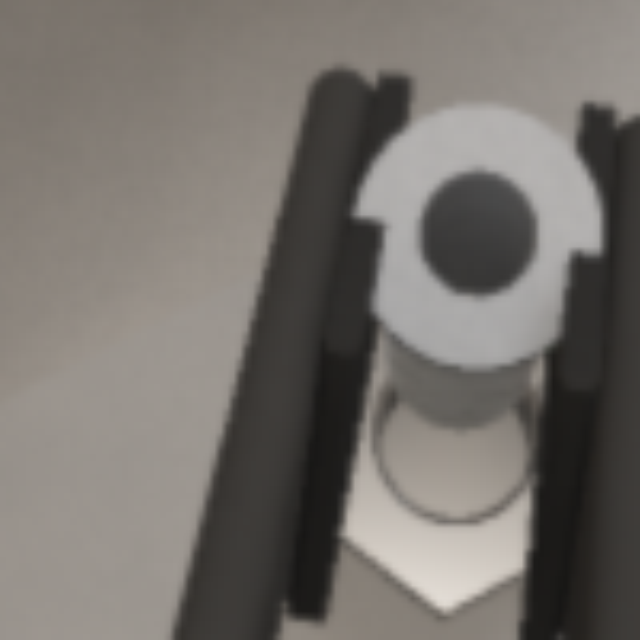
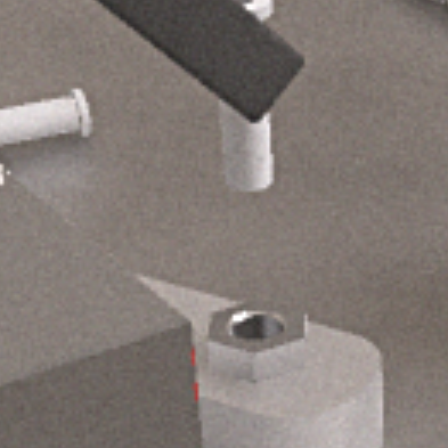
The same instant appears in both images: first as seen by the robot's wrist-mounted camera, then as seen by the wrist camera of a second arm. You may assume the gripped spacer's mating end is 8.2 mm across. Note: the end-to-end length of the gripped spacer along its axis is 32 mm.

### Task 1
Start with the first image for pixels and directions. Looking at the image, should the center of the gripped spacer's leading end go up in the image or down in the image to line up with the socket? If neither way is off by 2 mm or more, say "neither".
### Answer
neither
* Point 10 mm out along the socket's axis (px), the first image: [461, 407]
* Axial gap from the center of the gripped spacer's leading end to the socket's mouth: 28.1 mm
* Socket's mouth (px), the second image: [256, 325]
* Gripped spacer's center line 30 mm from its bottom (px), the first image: [477, 240]
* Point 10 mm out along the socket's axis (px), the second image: [253, 276]
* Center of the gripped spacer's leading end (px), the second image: [248, 180]

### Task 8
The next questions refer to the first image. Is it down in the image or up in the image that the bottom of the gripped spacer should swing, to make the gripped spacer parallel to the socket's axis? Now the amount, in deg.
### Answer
0°
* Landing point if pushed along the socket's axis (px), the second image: [258, 323]
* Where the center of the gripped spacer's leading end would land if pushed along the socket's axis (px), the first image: [450, 419]
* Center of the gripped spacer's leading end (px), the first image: [461, 347]
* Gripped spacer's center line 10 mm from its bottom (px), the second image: [245, 126]
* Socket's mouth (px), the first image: [457, 430]
